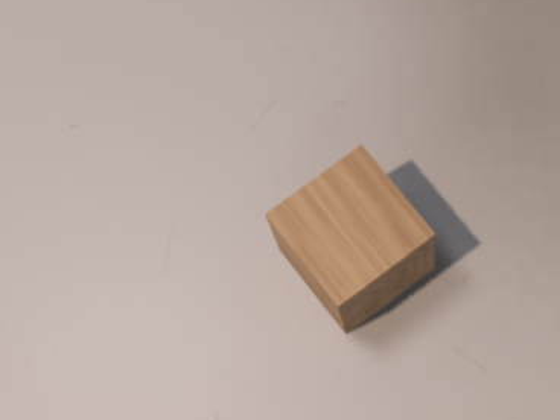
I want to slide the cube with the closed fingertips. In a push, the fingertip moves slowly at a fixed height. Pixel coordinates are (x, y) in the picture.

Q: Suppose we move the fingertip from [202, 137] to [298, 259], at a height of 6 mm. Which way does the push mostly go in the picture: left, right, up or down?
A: down

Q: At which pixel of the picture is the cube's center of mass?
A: [353, 242]

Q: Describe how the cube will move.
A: It slides, and turns counterclockwise by about 20° (seen from above).
